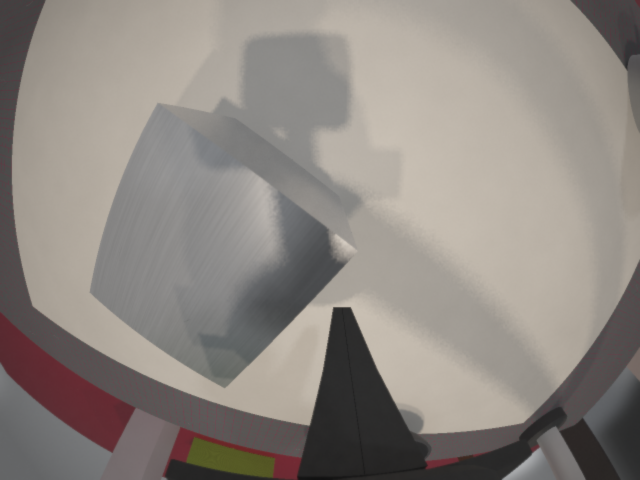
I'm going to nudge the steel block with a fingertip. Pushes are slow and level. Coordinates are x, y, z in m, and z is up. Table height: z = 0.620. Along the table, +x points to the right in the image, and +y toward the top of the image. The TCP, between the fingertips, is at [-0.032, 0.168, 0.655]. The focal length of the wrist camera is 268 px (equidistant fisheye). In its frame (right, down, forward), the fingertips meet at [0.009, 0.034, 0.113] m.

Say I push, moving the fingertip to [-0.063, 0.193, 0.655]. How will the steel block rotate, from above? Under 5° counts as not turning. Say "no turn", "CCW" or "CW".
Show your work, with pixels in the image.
The push goes from [340, 319] to [265, 269].
In the image, it goes mostly left.
The center of mass is at [222, 237].
The push's line passes through the center of mass.
Pushing left, through the center of mass, slides it with almost no turn.
Answer: no turn
